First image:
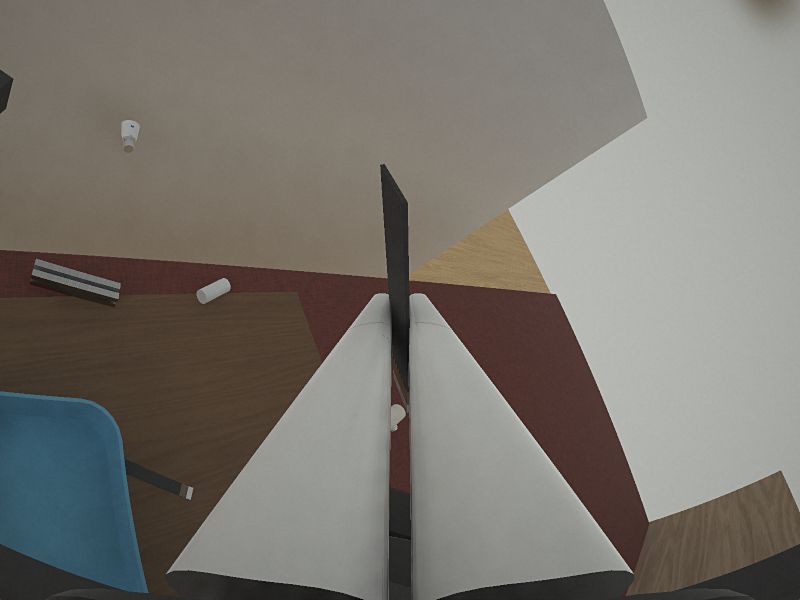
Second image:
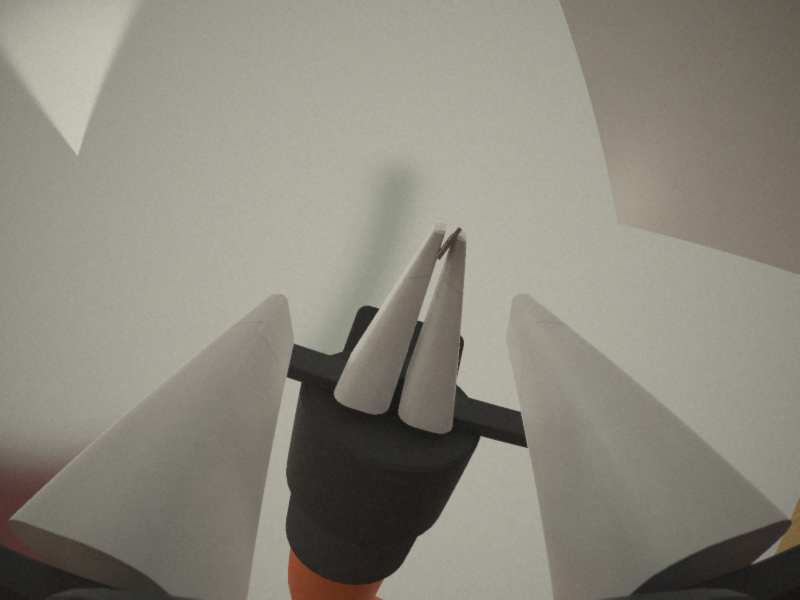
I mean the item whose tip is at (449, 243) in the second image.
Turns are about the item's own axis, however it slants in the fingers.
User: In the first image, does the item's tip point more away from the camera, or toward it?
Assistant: Away
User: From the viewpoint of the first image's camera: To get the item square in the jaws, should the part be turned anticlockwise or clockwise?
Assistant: Clockwise
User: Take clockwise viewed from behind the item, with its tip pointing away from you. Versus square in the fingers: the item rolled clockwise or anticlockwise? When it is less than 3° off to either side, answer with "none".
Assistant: Anticlockwise
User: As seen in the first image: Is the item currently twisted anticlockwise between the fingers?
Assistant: Yes
